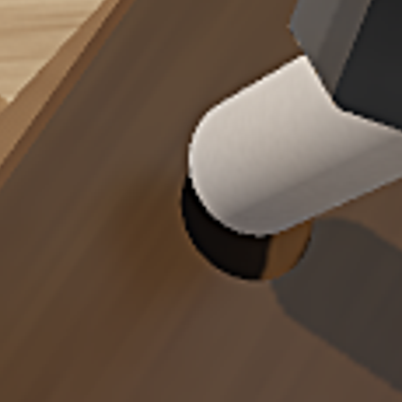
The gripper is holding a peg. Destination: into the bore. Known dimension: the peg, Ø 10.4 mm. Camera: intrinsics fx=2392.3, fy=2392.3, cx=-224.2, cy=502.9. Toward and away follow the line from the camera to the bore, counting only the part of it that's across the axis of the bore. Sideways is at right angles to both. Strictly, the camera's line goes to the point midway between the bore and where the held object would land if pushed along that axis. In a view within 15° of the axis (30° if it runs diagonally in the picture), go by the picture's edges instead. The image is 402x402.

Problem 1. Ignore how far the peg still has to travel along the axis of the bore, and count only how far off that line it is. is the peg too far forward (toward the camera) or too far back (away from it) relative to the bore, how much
too far forward, 2.3 mm

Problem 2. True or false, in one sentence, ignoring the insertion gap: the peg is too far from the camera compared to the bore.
False, it is not too far from the camera.

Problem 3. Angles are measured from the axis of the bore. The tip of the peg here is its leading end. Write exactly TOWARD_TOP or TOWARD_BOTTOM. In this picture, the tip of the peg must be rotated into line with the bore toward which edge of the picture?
TOWARD_BOTTOM

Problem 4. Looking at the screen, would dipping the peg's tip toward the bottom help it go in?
Yes

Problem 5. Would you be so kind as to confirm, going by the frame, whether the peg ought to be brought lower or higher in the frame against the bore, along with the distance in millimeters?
Lower, 2.4 mm
